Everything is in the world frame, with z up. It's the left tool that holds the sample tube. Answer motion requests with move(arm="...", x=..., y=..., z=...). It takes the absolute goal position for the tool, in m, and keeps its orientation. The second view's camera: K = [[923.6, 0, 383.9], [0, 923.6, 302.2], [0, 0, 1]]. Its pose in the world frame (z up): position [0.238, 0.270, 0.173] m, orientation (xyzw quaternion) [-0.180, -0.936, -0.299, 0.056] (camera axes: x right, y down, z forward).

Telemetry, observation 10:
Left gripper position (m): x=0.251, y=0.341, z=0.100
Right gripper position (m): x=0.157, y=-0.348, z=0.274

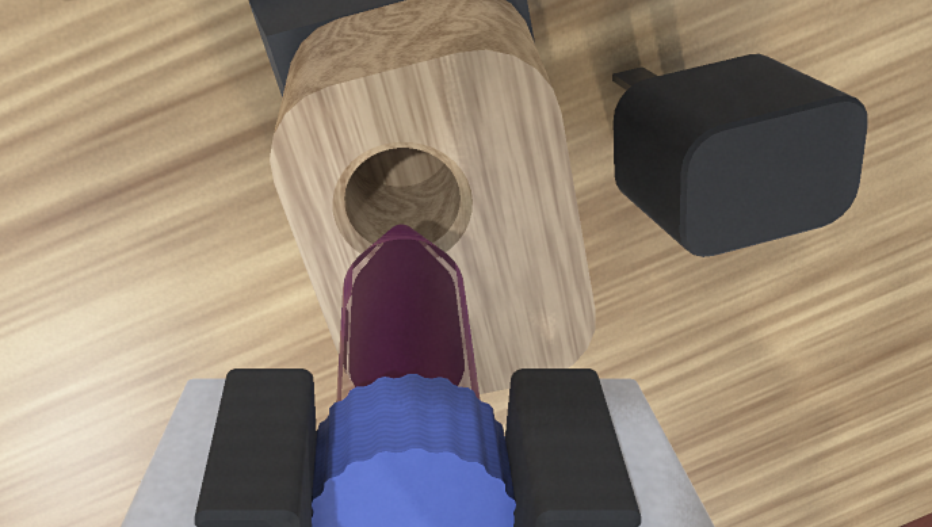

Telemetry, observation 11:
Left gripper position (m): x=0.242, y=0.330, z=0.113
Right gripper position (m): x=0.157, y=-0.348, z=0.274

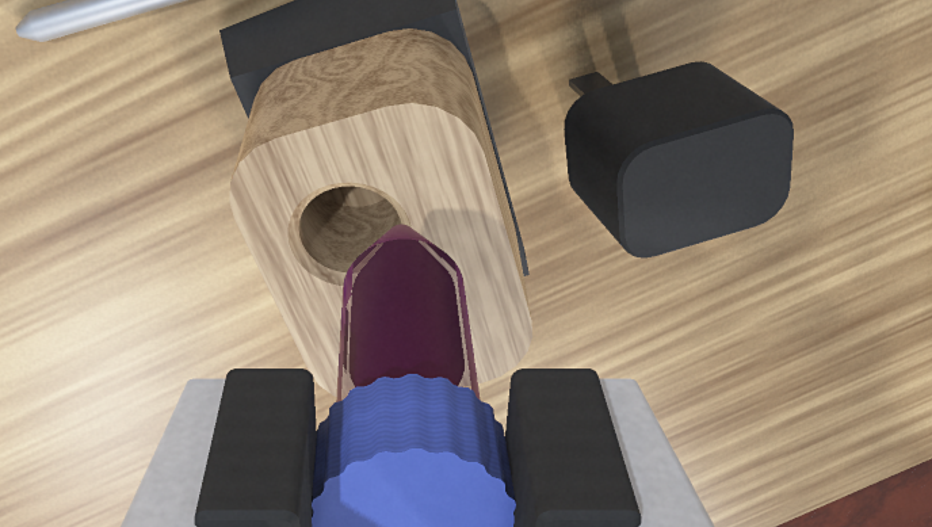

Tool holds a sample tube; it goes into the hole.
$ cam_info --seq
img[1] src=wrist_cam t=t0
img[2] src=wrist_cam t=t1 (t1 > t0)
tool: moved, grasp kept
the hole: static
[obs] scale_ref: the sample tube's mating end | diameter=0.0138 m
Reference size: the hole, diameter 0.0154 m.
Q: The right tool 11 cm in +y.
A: move(arm="right", x=0.157, y=-0.238, z=0.274)

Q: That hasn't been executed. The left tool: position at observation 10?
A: x=0.251, y=0.341, z=0.100

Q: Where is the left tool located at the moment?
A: x=0.242, y=0.330, z=0.113
